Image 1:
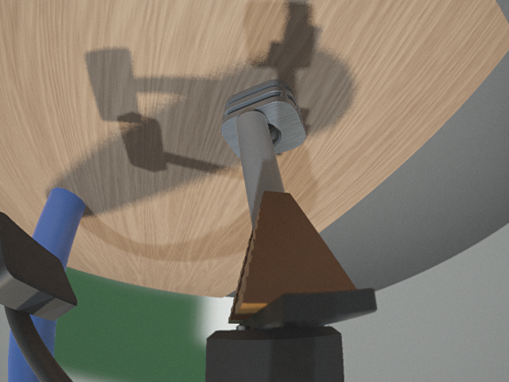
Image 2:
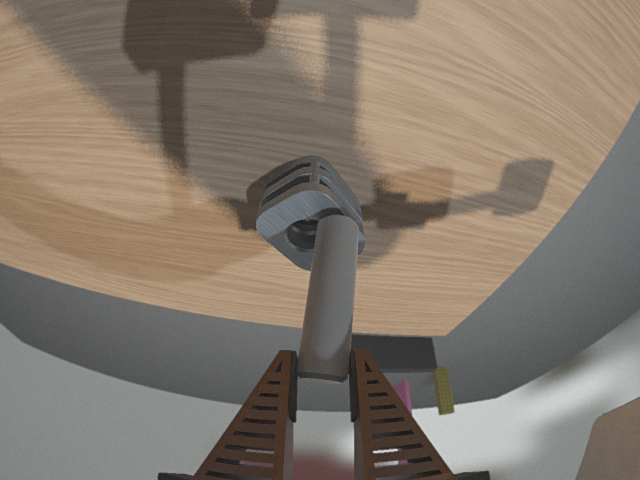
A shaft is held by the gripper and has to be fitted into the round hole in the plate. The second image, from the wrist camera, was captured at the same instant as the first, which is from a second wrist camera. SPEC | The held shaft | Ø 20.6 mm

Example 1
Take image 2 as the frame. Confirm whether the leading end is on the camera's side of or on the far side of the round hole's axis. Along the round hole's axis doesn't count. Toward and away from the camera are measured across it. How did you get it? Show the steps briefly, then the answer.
Image 2: leading end at (338, 224), round hole at (308, 236)
Image 1: leading end at (250, 120), round hole at (263, 136)
Let g be the gap along the axis, d the offset away from image 2's camera, and s the offset to the right in image 2
s ≈ 15.7 mm
In image 2 it looks -6.6 mm out along the axis: 0.72 g + 0.69 d - 0.05 s = -6.6
In image 1 it looks -8.3 mm across the axis (right is positive): 0.98 d + 0.21 s = -8.3
Solving: g = 3.3 mm, d = -11.8 mm
Final answer: Camera's side
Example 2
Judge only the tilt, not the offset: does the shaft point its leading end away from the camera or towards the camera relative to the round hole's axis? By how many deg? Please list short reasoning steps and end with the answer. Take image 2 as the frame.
If it were straight, the shaft would be seen about 44° from end-on
It's seen about 54° from end-on
Its rear end leans 54 - 44 = 10° away from the camera, so its leading end points towards the camera
Final answer: 10° towards
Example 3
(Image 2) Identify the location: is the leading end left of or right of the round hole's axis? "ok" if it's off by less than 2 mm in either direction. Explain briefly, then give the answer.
Leading end at (338, 224), round hole at (308, 236)
Gap along the axis ≈ 3.2 mm
Pushed straight in, it lands at (338, 220)
Its miss has a component of 30.2 px right
Scale that way ≈ 1.92 px/mm
Offset = 30.2 / 1.92 = 15.7 mm
Final answer: Right
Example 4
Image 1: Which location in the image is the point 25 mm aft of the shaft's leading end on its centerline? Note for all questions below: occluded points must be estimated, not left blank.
(256, 149)
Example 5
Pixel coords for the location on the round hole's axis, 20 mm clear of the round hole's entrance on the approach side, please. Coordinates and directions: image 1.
(264, 156)
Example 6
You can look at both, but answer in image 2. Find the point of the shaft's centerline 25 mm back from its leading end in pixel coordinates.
(333, 269)
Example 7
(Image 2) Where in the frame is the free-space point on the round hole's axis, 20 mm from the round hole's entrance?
(306, 266)
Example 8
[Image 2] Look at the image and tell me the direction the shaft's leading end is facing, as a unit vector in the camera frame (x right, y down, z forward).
[0.12, -0.84, 0.54]
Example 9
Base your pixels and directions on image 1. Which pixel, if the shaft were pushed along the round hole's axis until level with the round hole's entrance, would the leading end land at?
(250, 117)
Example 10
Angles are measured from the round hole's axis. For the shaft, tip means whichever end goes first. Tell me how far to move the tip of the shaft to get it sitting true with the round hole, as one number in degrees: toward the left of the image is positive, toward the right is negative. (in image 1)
-9°
